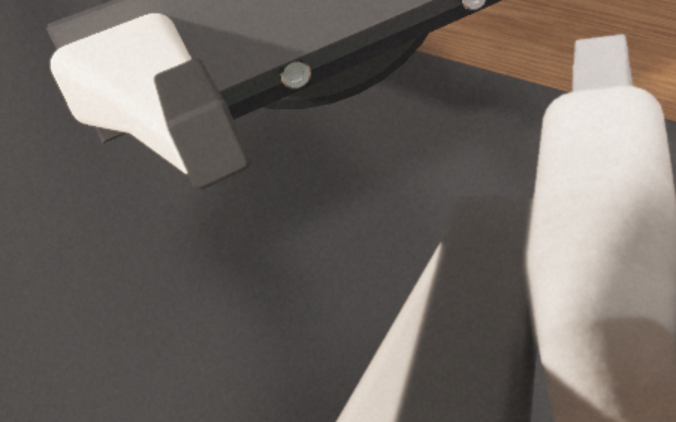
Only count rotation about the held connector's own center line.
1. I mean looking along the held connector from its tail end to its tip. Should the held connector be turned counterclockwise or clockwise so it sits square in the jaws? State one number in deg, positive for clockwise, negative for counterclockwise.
6
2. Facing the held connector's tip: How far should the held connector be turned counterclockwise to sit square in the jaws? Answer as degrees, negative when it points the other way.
6
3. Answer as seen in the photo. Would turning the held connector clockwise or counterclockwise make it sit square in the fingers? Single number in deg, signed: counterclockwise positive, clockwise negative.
-6
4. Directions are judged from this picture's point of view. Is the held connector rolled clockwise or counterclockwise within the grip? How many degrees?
6° counterclockwise
